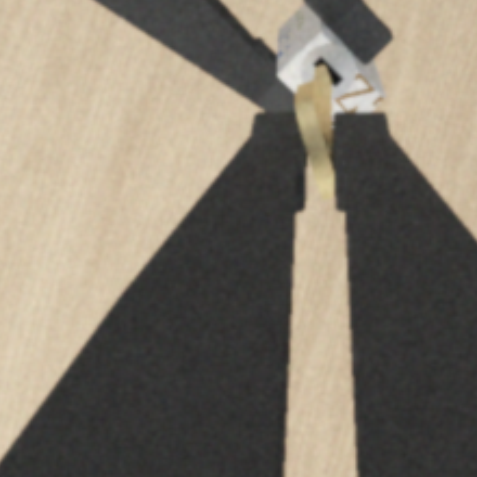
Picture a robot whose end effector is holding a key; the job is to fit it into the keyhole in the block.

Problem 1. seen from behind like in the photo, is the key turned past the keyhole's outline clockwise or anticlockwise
clockwise

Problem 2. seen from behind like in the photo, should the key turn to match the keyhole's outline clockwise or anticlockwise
anticlockwise

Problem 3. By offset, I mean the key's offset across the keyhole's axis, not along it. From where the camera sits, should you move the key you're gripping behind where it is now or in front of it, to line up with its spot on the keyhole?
In front

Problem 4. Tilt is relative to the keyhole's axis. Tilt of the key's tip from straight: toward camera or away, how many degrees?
Away, 6.9°

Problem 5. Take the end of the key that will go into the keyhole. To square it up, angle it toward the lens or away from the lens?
Toward the lens

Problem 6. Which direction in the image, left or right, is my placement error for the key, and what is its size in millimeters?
Left, 1 mm

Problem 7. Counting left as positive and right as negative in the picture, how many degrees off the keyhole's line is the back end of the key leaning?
3.2°

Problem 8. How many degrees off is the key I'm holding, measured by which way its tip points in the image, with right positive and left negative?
3.2°

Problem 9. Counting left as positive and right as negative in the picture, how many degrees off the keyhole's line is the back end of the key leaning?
3.2°

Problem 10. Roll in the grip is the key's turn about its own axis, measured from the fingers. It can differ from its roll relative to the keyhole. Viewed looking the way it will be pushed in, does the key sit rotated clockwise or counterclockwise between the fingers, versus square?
counterclockwise
